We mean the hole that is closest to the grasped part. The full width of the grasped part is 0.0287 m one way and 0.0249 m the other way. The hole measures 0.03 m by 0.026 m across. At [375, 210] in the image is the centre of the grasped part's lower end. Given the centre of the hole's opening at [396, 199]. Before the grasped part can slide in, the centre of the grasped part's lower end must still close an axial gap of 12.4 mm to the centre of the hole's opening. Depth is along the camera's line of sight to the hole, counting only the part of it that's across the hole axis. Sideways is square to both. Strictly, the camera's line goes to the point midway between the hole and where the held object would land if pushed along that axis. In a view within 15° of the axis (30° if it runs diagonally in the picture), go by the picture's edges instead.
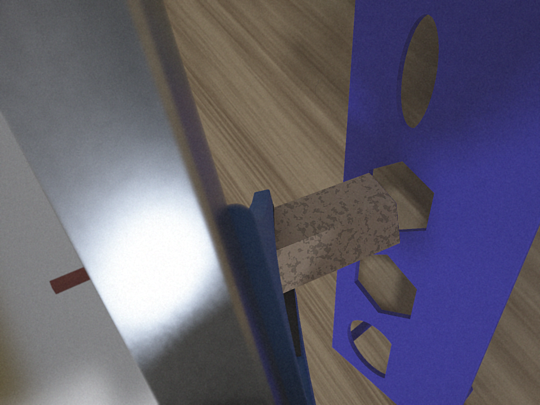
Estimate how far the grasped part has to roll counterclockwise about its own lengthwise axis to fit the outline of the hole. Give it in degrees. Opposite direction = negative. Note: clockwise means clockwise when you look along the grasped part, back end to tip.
-12

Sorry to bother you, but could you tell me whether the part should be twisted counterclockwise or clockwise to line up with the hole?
Clockwise

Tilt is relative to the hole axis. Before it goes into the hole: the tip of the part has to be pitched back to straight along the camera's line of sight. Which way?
Away from the lens
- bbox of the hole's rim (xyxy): [365, 162, 433, 232]
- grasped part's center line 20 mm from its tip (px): [325, 230]
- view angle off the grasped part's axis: 61°
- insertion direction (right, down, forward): [0.78, -0.34, 0.52]
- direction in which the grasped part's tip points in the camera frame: [0.92, -0.33, 0.22]
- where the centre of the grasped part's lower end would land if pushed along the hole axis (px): [396, 198]
